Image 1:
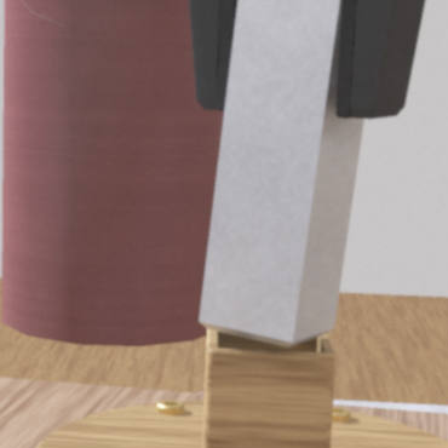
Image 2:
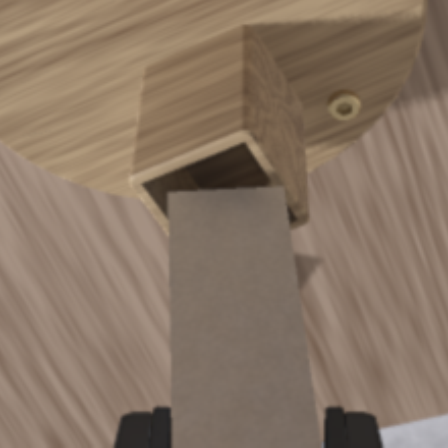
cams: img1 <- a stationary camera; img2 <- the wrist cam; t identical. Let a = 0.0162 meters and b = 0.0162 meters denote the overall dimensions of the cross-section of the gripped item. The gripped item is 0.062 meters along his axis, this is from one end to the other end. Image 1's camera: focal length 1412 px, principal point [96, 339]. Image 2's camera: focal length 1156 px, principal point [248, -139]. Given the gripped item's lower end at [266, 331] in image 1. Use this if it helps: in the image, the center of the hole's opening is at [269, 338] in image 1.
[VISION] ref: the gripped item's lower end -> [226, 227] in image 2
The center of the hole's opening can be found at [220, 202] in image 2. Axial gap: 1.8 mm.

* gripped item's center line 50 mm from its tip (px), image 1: [308, 12]
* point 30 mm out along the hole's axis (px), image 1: [278, 153]
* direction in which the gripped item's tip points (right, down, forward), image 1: [-0.10, 0.97, 0.23]
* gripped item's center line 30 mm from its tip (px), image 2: [240, 406]
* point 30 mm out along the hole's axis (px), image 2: [214, 382]
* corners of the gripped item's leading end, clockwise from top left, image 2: [176, 192], [274, 187], [274, 261], [179, 266]
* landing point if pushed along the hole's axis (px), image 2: [226, 218]
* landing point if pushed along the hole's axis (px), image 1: [265, 342]
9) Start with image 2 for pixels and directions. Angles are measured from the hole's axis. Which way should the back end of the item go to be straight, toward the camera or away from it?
Away from the camera, by 2°.
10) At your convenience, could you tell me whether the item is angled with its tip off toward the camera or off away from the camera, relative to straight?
Away
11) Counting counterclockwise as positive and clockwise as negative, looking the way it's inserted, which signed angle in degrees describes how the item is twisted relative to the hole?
-28°
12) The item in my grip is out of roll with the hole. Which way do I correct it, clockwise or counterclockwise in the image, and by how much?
Counterclockwise, by 28°.
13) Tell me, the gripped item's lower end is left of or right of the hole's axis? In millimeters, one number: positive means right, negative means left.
1.0
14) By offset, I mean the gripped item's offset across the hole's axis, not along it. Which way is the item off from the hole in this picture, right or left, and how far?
Right, 1.0 mm
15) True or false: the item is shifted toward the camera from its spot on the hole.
False
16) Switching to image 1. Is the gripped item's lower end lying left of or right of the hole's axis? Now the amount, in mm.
left, 0.5 mm
